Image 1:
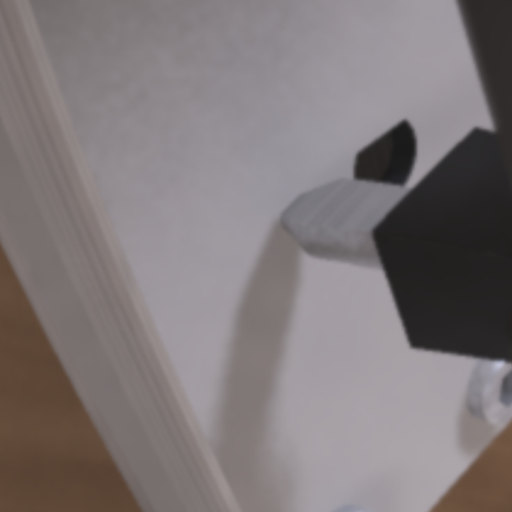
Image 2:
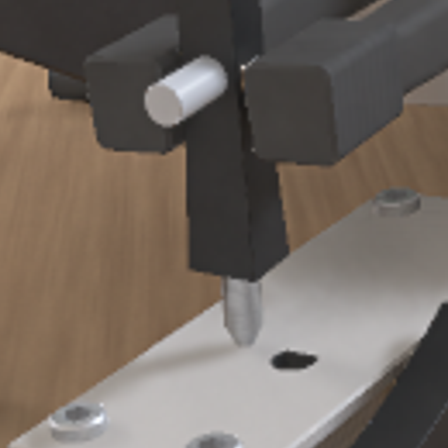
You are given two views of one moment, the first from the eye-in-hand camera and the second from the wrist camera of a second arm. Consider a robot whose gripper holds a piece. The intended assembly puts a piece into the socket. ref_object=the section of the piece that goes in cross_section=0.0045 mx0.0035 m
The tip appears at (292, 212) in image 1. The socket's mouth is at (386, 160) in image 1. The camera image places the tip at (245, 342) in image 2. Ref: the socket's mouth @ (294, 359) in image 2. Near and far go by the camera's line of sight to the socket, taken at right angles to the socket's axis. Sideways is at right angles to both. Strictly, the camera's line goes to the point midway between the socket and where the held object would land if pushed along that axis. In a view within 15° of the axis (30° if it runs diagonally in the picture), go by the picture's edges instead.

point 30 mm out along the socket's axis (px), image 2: (259, 95)
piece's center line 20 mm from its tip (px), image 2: (232, 176)
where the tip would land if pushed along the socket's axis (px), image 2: (245, 344)
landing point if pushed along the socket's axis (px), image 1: (290, 211)
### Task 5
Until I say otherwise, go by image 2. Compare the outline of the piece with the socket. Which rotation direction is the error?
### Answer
Counterclockwise
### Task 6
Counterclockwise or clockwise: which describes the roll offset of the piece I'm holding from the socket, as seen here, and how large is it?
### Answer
Counterclockwise, 5°.
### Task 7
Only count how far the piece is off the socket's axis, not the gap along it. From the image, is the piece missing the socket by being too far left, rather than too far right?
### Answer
Yes
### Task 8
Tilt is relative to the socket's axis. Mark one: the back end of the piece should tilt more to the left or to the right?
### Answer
left
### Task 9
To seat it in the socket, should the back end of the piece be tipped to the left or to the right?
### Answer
left
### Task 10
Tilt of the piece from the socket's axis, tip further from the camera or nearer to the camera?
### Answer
further
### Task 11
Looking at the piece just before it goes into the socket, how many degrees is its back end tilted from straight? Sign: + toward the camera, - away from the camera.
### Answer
+2°
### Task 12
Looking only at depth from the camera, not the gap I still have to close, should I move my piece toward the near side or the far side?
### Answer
Toward the near side.
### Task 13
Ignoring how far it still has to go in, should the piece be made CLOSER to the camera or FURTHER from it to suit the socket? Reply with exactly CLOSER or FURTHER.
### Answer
CLOSER
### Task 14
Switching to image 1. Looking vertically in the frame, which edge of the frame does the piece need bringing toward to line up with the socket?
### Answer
The top edge
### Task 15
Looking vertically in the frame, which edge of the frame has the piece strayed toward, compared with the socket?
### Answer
The bottom edge
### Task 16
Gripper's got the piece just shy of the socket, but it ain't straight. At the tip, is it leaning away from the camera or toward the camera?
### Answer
Toward
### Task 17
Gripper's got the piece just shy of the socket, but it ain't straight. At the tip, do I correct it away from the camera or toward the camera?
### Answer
Away
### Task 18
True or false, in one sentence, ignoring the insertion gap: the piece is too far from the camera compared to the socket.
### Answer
False, it is not too far from the camera.
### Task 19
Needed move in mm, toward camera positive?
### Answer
-7 mm
